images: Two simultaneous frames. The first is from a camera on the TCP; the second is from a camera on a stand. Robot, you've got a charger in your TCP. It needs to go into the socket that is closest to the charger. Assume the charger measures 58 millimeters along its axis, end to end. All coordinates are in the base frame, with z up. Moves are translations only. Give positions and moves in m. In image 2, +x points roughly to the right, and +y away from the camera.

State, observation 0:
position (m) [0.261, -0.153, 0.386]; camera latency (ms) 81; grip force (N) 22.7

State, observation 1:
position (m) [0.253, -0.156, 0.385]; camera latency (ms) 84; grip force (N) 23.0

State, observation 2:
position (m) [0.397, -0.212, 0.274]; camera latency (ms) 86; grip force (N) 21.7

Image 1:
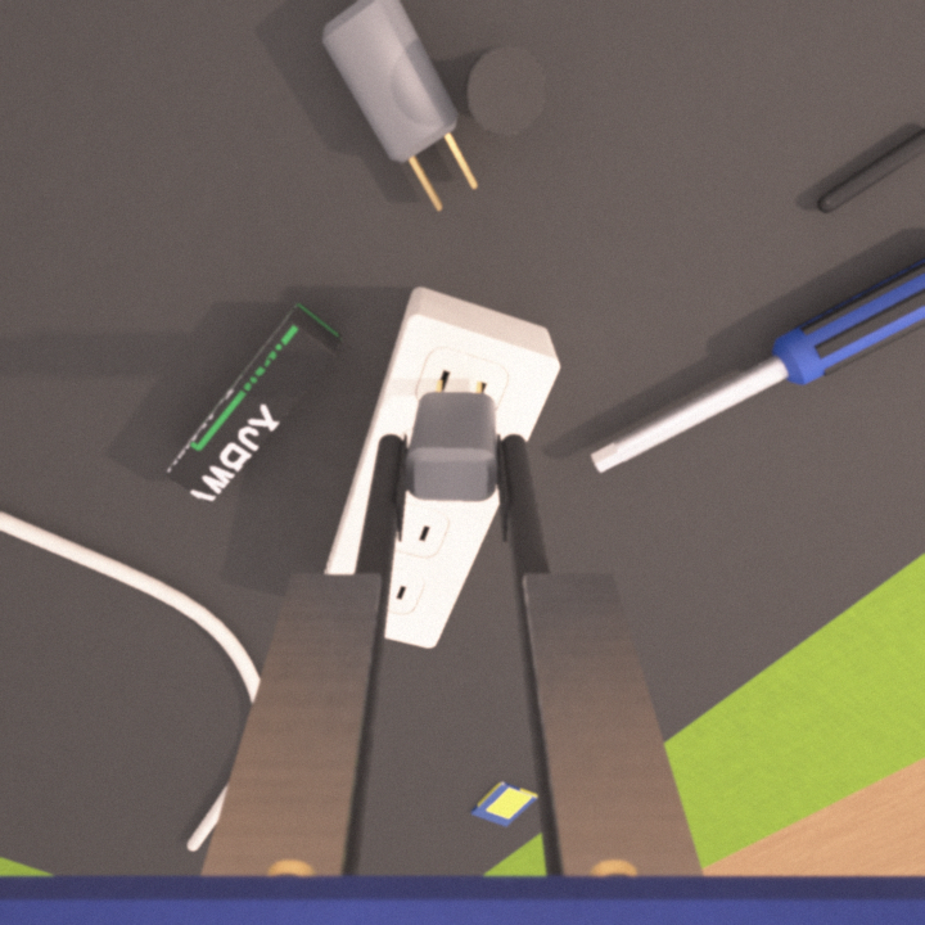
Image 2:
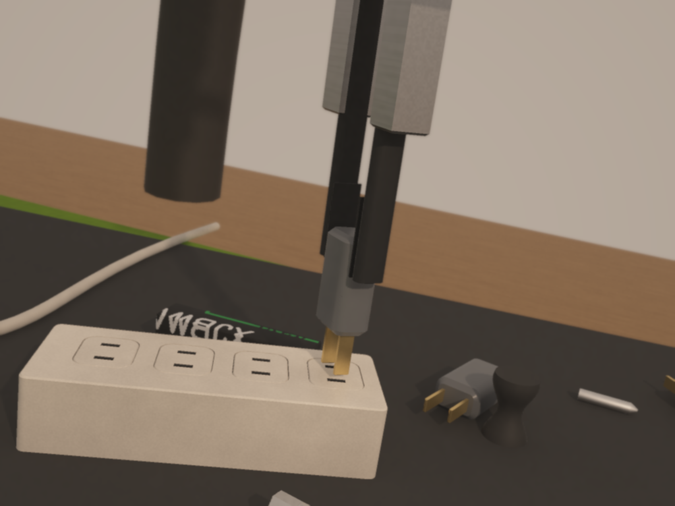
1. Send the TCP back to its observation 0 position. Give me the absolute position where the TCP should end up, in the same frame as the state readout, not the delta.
[0.261, -0.153, 0.386]
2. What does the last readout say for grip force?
21.7 N
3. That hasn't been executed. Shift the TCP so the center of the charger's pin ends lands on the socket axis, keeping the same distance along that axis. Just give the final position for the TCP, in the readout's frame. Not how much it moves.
[0.398, -0.213, 0.274]
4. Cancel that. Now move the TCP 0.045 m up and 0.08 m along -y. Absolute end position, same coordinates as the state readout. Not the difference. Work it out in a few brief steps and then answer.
Now at [0.397, -0.212, 0.274]
Move by [0.000, -0.080, 0.045]
x: 0.397 + 0.000 = 0.397
y: -0.212 - 0.080 = -0.292
z: 0.274 + 0.045 = 0.319
=> [0.397, -0.292, 0.319]
